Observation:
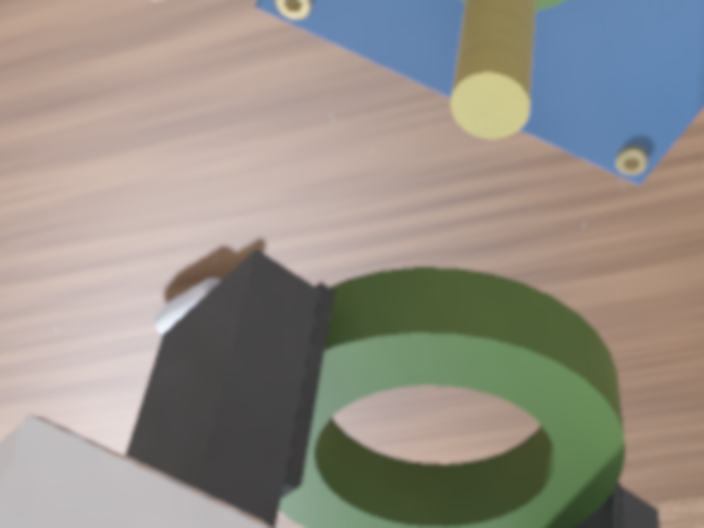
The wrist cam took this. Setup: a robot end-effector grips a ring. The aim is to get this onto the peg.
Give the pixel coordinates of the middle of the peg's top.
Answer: (490, 106)
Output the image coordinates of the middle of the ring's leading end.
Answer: (438, 396)
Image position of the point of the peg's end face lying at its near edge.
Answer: (494, 73)
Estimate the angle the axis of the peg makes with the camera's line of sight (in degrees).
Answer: 37
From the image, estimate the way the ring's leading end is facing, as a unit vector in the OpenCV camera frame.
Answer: [-0.02, -0.77, 0.63]
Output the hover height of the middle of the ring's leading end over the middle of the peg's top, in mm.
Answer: 44
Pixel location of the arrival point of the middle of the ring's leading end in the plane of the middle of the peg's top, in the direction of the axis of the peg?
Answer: (473, 101)
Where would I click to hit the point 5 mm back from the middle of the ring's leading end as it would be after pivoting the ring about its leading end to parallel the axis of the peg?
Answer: (432, 441)
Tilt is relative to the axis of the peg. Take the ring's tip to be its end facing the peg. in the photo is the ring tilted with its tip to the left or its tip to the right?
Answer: left
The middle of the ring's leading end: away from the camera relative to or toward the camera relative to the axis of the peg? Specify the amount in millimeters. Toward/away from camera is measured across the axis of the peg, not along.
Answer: 0 mm
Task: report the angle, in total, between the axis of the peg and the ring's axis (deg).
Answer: 4
